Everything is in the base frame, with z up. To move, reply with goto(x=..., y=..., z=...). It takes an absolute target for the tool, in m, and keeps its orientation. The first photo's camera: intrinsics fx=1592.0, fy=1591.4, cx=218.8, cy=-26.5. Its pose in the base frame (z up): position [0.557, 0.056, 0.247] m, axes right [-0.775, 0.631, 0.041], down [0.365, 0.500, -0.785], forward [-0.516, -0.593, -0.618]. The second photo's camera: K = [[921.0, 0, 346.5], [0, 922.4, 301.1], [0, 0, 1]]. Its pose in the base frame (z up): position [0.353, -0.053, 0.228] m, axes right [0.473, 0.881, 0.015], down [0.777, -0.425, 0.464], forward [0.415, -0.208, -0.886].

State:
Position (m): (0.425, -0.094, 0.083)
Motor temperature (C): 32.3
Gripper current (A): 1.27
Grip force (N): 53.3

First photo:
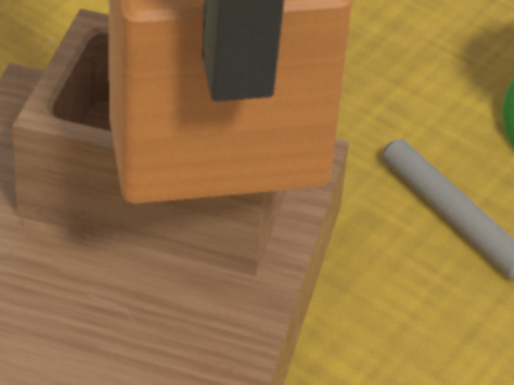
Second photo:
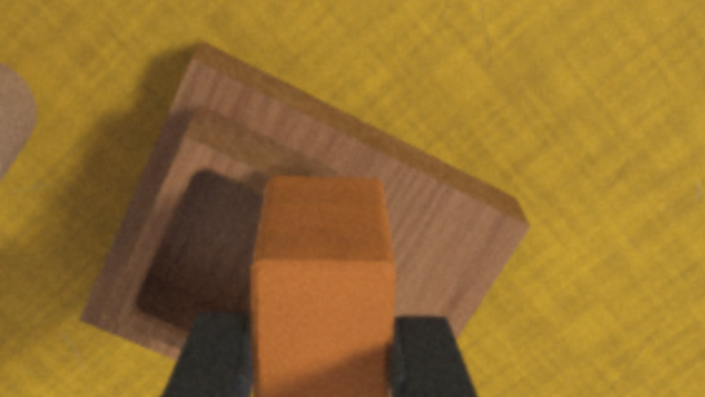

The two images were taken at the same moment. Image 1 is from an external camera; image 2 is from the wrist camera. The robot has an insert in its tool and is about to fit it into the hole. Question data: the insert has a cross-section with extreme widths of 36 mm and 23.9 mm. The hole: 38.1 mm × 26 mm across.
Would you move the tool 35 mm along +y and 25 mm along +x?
goto(x=0.450, y=-0.059, z=0.083)

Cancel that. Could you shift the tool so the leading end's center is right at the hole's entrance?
goto(x=0.418, y=-0.117, z=0.077)
